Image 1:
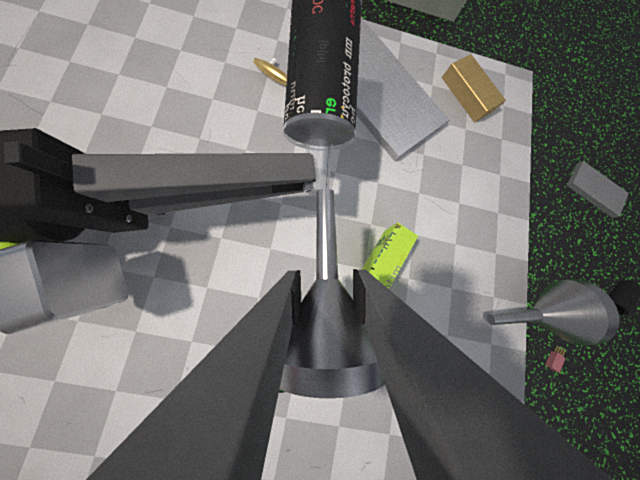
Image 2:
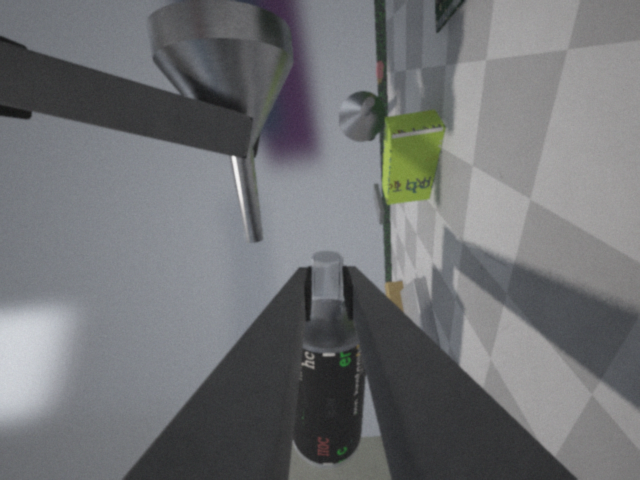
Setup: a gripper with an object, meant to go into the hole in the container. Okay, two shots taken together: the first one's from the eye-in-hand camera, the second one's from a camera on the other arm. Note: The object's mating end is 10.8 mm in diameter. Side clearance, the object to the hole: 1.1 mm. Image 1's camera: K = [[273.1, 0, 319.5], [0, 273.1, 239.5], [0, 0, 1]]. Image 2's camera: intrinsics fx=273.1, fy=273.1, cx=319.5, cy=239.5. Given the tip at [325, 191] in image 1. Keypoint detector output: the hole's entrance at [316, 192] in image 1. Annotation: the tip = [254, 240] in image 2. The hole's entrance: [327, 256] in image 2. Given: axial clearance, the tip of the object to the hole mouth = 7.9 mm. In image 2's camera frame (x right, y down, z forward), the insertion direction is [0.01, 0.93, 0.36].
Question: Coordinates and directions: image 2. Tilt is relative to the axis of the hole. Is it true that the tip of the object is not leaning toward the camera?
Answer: No
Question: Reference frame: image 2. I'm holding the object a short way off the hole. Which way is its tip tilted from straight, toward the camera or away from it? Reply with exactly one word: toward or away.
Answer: toward
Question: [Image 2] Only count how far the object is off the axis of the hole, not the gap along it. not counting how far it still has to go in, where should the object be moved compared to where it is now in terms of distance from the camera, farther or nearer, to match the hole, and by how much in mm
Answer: nearer, 6.5 mm
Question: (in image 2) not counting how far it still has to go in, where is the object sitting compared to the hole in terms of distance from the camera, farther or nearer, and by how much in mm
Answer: farther, 6.5 mm
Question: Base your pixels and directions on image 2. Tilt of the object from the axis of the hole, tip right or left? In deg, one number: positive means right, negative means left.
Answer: +3
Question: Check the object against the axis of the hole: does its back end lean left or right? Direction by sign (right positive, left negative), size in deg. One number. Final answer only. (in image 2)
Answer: -3
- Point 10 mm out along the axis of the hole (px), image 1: [315, 208]
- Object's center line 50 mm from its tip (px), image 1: [327, 294]
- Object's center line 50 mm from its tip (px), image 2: [237, 130]
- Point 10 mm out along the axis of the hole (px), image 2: [327, 237]
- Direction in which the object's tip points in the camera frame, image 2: [0.07, 0.95, 0.30]
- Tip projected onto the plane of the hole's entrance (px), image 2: [256, 254]
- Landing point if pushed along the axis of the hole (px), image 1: [326, 176]
